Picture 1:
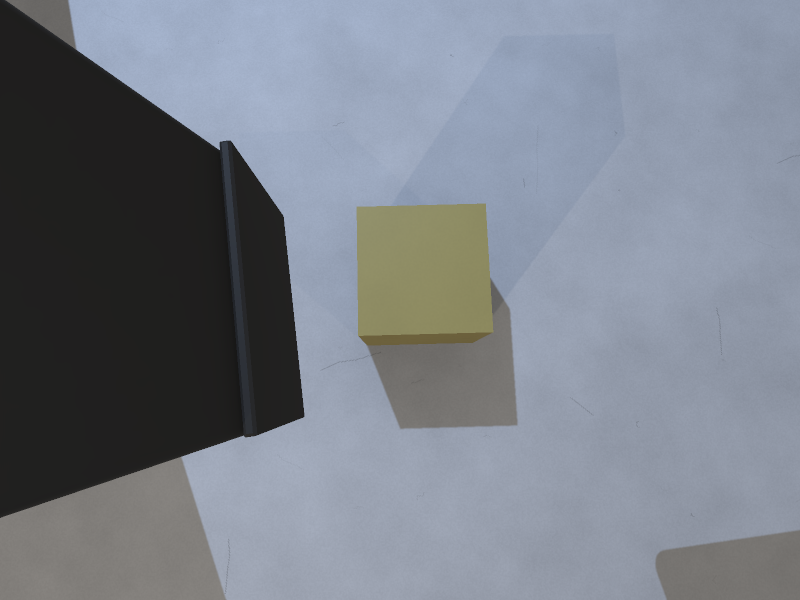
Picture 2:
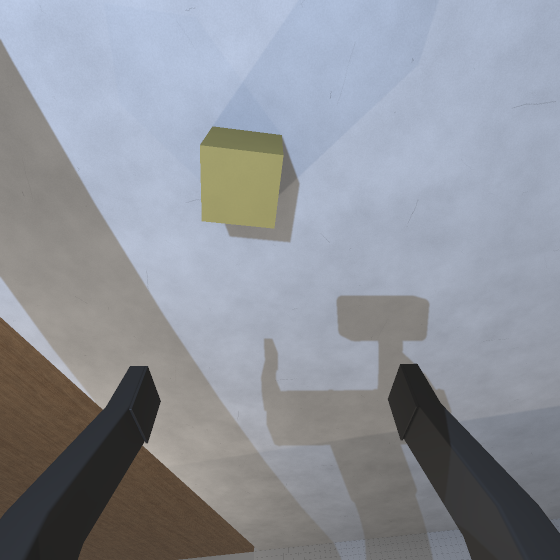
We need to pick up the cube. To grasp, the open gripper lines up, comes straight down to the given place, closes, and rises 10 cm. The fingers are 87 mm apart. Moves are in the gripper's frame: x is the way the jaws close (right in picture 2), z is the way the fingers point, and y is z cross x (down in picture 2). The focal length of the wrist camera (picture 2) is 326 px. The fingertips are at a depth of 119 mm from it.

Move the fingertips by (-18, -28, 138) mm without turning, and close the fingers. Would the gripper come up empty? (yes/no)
no

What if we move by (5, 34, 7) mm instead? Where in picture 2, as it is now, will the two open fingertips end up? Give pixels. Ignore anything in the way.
(186, 416) and (382, 414)
